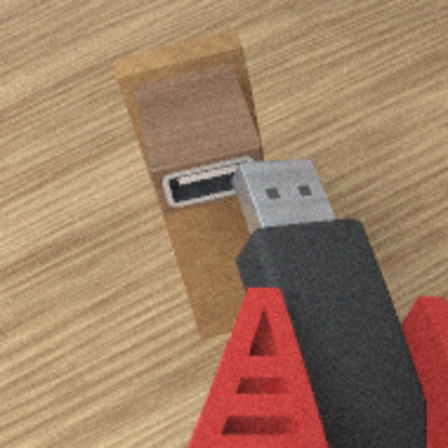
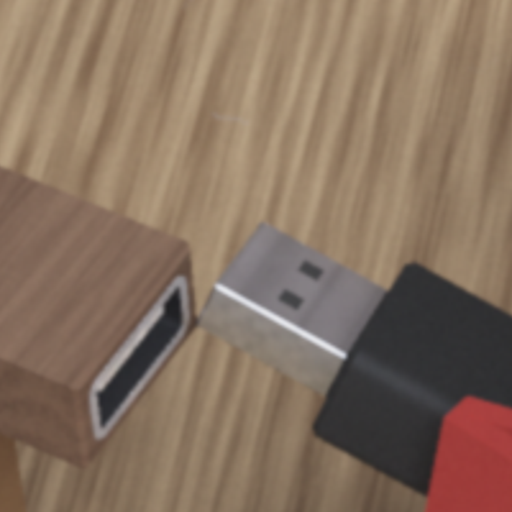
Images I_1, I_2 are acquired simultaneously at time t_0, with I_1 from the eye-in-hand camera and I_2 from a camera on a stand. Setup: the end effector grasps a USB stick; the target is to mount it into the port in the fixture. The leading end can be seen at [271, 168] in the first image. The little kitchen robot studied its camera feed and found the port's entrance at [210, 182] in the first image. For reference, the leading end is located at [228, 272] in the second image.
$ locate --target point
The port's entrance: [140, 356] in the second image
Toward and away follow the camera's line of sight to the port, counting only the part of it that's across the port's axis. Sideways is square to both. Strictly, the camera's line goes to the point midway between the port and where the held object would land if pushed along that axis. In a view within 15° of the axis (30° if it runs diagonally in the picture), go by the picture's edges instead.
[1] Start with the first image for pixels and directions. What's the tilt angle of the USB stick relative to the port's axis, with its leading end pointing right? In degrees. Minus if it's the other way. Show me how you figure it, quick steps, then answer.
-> Leading end at [271, 168]
30 mm back along its center line: [338, 357]
If it were straight, that would be at [320, 330]
The difference has a component of 15.6 px right
At about 7.76 px/mm, that's 15.6 / 7.76 = 2.0 mm
Its tail end leans asin(2.0 / 30) = 4° that way, so its leading end points left
=> -4
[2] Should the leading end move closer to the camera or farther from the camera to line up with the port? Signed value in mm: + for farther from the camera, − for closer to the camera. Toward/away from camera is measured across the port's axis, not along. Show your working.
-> The first image: leading end at [271, 168], port at [210, 182]
The second image: leading end at [228, 272], port at [140, 356]
Let g be the gap along the axis, d the offset away from the first image's camera, and s the offset to the right in the first image
s ≈ 9.4 mm
In the first image it looks 0.0 mm out along the axis: 0.67 g + 0.74 d - 0.05 s = 0.0
In the second image it looks 3.9 mm out along the axis: 0.92 g + 0.33 d + 0.2 s = 3.9
Solving: g = 2.9 mm, d = -2.0 mm
=> 2.0
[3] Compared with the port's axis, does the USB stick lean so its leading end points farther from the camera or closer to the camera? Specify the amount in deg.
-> 18° closer
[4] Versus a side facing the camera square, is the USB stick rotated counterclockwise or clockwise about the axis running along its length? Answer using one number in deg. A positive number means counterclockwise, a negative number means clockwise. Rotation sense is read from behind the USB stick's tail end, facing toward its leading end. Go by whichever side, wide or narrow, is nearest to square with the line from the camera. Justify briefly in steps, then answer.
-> Across its leading end, its midline runs from [234, 171] to [305, 166]
Square to the camera, that would run from [234, 182] to [308, 154]
So it's rolled about 31° clockwise
=> -31
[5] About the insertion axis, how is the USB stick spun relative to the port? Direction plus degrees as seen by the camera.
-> CW 22°
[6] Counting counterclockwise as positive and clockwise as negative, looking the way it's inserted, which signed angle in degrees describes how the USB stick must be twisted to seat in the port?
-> 22°
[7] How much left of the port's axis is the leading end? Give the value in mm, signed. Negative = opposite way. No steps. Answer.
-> -9.4
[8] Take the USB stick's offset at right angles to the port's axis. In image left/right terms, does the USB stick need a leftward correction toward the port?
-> Yes
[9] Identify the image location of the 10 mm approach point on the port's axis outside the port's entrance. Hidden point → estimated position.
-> [221, 227]
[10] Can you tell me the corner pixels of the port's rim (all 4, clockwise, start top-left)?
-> [167, 179], [248, 160], [252, 185], [174, 203]
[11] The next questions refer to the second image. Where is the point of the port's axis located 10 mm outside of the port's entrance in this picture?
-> [248, 402]
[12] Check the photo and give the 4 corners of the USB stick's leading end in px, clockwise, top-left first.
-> [261, 218], [241, 260], [193, 326], [214, 283]
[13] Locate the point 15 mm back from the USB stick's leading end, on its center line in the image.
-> [391, 361]
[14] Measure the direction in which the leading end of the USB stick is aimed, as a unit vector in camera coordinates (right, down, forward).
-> [-0.88, -0.48, -0.04]
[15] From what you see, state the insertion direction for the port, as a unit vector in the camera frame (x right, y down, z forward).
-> [-0.89, -0.37, 0.26]
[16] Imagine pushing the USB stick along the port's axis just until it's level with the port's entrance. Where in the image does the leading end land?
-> [198, 259]
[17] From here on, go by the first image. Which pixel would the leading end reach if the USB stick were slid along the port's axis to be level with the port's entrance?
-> [267, 156]
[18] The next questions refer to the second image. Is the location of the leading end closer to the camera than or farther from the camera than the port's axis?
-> Farther
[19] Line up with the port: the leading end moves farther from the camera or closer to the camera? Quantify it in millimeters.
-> 3.5 mm closer
